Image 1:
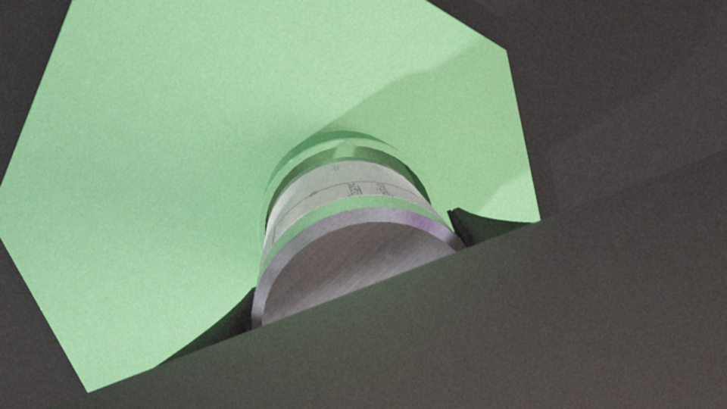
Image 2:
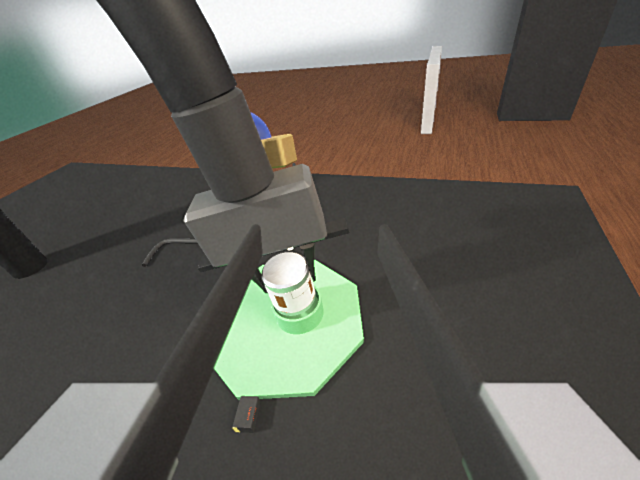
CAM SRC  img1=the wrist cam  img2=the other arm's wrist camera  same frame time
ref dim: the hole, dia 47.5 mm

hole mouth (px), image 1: [351, 230]
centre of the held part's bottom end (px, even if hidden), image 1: [348, 234]
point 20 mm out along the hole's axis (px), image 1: [361, 255]
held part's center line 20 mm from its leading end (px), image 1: [356, 264]
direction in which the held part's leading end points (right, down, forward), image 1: [-0.12, -0.31, 0.94]
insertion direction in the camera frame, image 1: [-0.14, -0.25, 0.96]
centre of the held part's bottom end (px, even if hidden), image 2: [294, 298]
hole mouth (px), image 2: [296, 299]
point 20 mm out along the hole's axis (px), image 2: [292, 286]
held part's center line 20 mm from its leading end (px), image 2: [290, 286]
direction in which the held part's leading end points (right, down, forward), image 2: [0.15, 0.72, 0.67]
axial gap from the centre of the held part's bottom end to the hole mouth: 2.4 mm
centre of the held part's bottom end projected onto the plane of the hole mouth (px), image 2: [295, 299]
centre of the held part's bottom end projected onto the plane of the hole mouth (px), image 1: [347, 231]
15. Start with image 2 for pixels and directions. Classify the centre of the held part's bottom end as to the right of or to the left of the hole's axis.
left
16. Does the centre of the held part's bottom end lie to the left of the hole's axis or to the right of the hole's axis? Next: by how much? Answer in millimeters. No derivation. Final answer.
1.0 mm left
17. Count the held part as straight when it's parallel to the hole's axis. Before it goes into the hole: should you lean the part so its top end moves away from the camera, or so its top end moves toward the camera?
away
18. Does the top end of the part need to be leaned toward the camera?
No
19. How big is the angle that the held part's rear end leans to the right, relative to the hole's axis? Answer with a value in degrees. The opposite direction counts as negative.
-2
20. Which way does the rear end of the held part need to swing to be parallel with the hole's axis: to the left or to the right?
right
